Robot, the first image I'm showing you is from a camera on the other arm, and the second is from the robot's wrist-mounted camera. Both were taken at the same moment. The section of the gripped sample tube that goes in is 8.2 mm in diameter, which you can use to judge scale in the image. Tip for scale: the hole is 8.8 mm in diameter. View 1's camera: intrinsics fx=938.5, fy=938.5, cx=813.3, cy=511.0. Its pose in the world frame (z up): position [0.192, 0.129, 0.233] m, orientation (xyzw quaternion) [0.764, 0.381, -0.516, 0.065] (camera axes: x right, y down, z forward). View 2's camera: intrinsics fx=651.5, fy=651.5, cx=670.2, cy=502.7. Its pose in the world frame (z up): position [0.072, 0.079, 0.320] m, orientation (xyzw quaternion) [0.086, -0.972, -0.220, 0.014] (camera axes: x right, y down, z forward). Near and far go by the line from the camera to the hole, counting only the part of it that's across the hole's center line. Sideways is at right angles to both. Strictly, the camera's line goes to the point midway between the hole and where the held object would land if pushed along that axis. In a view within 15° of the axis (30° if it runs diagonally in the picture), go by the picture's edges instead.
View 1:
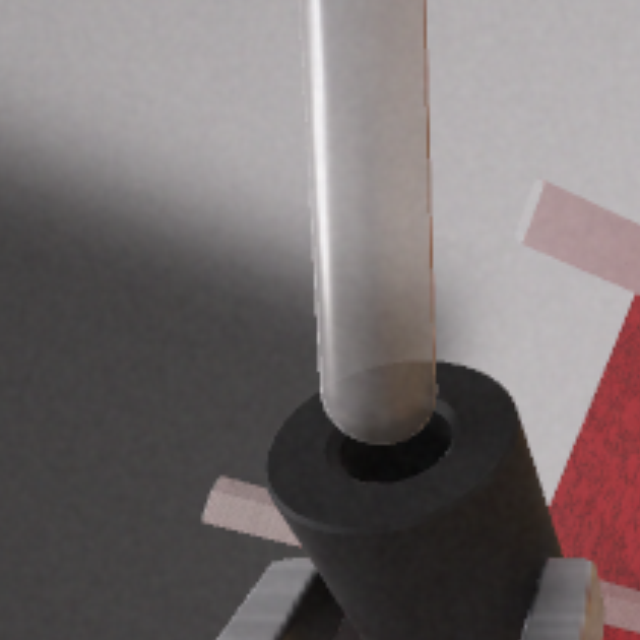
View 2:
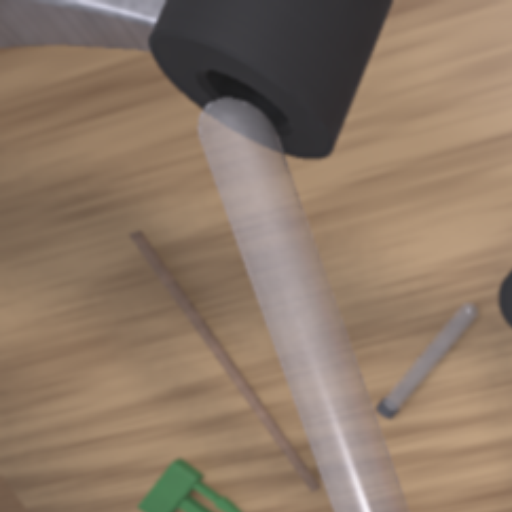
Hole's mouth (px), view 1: (393, 437)
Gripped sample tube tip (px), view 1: (381, 443)
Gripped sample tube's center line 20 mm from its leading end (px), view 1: (371, 175)
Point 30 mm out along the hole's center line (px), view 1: (216, 57)
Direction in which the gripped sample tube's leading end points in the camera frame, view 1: [-0.06, 0.97, 0.22]
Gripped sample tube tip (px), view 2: (228, 105)
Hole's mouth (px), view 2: (245, 104)
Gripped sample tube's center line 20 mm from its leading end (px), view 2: (285, 267)
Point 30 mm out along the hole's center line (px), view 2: (149, 330)
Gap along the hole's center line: 0.9 mm
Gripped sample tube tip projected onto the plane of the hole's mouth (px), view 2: (231, 98)
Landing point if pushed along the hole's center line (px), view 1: (385, 451)
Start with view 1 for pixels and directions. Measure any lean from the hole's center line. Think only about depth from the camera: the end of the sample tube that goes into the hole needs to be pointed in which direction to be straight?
Away from the camera
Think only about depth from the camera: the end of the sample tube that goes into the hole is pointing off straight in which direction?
Toward the camera
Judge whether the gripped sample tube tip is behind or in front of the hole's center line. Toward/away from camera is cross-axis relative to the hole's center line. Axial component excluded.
In front
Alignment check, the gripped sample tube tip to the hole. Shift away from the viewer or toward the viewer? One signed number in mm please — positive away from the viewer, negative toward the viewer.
1.3
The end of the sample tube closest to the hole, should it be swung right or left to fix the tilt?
It should be swung right.
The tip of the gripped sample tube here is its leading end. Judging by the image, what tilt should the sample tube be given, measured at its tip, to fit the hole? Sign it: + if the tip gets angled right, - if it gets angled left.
21°
